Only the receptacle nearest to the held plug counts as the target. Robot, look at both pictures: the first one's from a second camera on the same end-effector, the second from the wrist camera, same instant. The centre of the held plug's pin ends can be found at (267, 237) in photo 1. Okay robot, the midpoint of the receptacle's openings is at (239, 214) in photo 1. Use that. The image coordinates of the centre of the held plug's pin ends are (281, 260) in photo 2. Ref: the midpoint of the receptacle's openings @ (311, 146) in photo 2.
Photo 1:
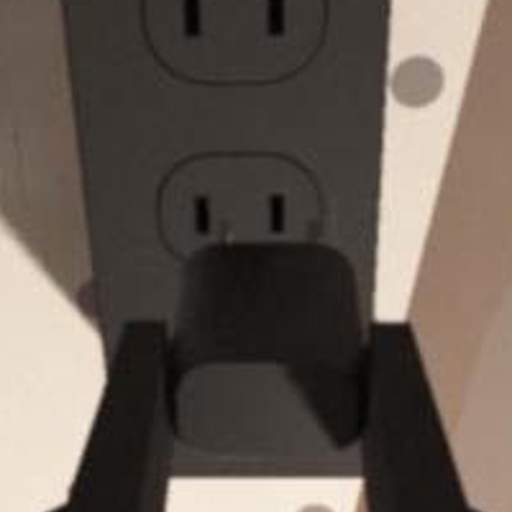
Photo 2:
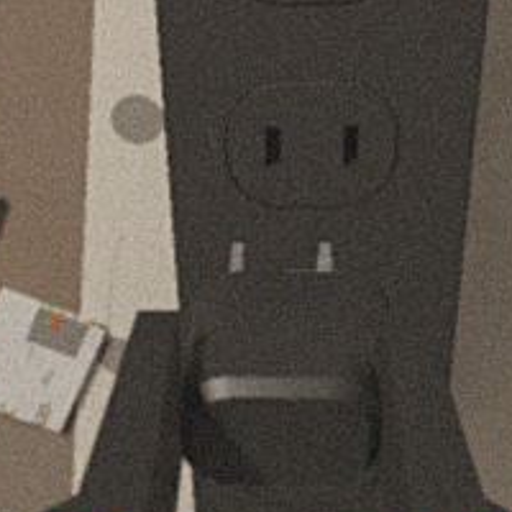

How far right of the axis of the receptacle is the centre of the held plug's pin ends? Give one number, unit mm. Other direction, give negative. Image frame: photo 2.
-5.1

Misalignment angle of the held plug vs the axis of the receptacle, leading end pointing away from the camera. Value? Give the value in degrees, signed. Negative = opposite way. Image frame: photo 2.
0

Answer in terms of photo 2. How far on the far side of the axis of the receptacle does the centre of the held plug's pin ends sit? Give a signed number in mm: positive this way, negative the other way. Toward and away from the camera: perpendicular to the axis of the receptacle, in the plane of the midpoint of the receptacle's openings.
7.8

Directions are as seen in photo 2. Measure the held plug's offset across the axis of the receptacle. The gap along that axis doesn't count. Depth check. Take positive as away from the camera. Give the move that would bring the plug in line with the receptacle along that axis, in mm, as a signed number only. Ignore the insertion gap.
-7.8

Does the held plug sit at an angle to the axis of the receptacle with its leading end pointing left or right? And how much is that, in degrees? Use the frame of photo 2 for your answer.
0°

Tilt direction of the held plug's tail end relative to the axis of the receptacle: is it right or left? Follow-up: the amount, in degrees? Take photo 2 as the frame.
0°
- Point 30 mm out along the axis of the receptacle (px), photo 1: (234, 308)
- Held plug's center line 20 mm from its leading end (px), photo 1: (267, 309)
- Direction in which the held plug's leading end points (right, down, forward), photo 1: [0.02, -0.56, 0.83]
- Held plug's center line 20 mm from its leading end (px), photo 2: (280, 337)
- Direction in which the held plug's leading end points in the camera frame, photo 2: [0.02, -0.56, 0.83]
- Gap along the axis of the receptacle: 22.9 mm
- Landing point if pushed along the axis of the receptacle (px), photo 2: (281, 191)
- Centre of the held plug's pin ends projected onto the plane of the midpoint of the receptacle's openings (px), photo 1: (268, 171)
